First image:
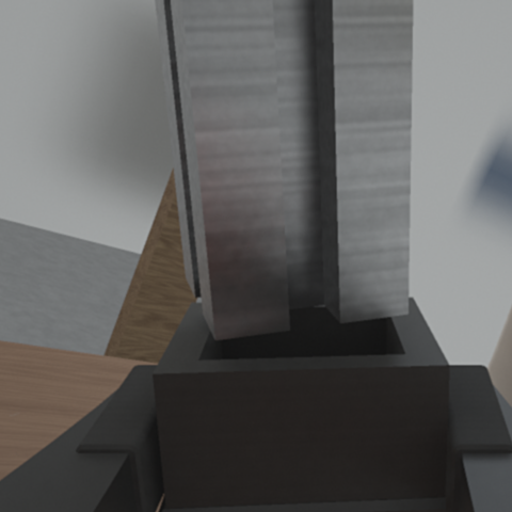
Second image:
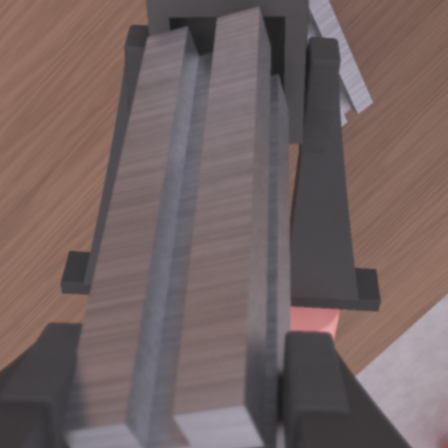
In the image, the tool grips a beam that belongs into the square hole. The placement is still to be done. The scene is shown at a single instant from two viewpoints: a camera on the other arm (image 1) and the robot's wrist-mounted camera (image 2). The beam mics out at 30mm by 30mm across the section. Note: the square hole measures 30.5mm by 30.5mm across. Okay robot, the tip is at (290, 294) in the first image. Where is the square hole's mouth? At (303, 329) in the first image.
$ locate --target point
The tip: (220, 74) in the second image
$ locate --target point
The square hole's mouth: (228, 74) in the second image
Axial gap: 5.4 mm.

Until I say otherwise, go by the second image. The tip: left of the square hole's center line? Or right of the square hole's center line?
Left

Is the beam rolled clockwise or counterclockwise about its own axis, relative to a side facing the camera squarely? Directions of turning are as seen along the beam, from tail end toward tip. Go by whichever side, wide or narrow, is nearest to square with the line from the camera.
Counterclockwise

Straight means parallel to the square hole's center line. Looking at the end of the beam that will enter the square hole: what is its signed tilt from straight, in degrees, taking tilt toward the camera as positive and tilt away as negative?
7°

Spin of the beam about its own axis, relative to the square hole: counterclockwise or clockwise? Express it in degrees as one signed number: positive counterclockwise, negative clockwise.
15

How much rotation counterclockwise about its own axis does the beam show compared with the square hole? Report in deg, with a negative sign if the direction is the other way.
15

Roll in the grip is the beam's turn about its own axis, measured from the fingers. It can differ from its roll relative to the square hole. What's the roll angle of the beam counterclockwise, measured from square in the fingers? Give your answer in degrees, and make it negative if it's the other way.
18

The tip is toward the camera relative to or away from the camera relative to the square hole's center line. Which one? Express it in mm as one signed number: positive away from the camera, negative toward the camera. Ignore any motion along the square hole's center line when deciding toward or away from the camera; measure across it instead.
-2

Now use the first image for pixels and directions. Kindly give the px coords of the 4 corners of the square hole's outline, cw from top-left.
(219, 309), (386, 304), (405, 354), (198, 360)

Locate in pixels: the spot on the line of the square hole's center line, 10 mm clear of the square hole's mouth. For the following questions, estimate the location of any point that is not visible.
(301, 269)

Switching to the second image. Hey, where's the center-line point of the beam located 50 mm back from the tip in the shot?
(209, 191)

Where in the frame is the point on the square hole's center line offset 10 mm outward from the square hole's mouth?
(227, 89)

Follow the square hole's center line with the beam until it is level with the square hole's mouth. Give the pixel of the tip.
(221, 66)

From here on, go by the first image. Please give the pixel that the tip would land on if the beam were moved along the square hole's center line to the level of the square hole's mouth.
(291, 326)

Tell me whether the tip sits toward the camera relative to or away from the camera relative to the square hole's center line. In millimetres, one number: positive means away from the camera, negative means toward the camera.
2

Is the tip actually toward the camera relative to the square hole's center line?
No
